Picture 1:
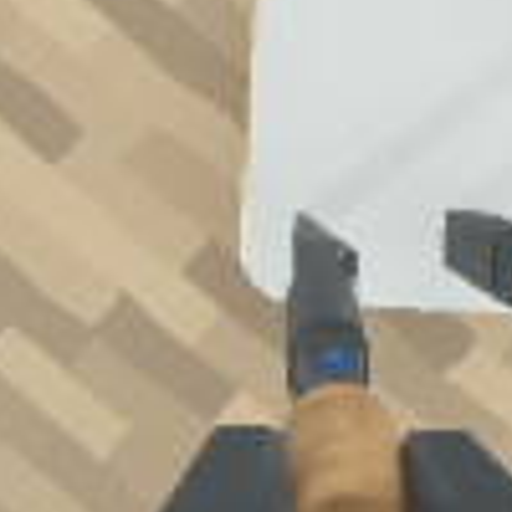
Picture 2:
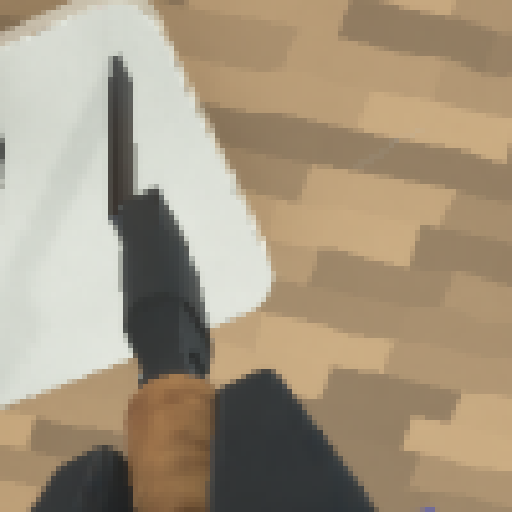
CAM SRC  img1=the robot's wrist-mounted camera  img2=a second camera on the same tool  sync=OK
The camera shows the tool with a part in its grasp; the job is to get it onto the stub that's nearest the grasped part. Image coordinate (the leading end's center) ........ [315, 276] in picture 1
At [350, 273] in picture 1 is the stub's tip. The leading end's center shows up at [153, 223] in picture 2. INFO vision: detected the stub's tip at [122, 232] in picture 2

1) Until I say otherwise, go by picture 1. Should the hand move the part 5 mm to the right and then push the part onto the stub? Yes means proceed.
No. Swing the part's back end 5° to the right and 7° toward the top of the picture, pivoting on its leading end. Roll it 3° clockwise, as seen from its back end. Then make that move, and guide it straight on.
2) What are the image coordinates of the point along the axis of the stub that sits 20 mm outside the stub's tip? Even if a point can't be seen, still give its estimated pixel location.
[372, 292]
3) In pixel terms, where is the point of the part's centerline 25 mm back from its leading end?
[322, 325]
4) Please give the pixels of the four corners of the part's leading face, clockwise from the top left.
[292, 239], [340, 240], [338, 312], [291, 311]
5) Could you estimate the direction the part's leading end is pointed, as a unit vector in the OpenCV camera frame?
[0.00, -0.21, 0.98]
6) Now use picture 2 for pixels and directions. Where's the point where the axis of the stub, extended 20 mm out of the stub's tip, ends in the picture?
[123, 300]
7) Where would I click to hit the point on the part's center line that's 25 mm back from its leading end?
[161, 284]
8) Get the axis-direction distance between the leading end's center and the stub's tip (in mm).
2
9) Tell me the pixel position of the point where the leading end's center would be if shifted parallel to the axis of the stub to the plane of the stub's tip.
[153, 217]
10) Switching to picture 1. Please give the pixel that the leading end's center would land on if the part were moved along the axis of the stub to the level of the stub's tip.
[313, 274]
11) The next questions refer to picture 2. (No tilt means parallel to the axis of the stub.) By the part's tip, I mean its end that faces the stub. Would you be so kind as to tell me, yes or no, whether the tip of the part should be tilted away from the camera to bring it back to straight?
No
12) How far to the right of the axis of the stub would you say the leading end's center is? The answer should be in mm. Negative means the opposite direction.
5
